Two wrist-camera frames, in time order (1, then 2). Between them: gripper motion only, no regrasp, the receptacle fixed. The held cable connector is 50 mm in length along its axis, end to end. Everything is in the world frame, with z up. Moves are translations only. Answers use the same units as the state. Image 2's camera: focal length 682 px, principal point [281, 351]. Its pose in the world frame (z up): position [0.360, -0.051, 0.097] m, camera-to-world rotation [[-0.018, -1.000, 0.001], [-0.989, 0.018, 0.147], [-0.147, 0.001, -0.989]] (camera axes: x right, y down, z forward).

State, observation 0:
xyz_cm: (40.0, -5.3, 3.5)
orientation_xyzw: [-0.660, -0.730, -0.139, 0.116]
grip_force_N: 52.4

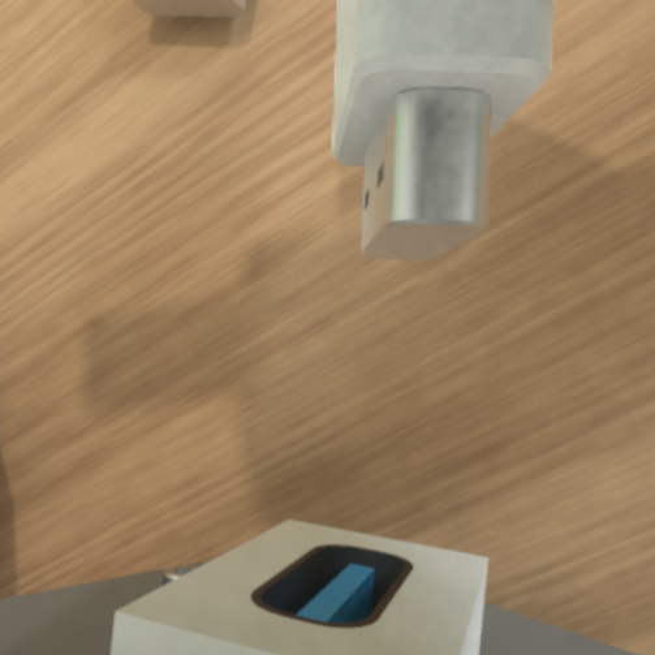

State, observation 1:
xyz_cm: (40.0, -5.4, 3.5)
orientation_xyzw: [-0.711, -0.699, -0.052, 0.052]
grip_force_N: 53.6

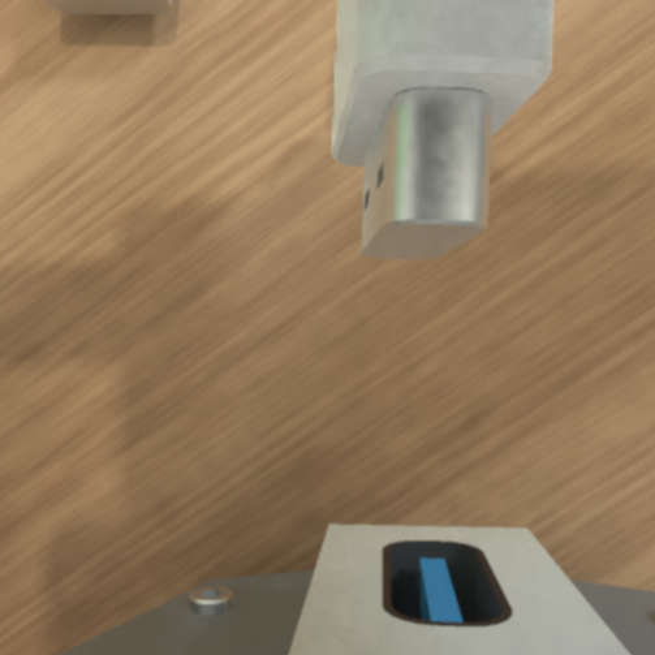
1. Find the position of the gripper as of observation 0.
(40.0, -5.3, 3.5)
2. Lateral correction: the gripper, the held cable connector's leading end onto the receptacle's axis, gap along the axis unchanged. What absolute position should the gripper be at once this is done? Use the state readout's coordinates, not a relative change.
(40.0, -5.5, 3.5)
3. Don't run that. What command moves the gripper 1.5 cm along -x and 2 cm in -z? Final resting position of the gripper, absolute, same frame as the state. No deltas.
(38.5, -5.4, 1.5)
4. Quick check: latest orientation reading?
[-0.711, -0.699, -0.052, 0.052]
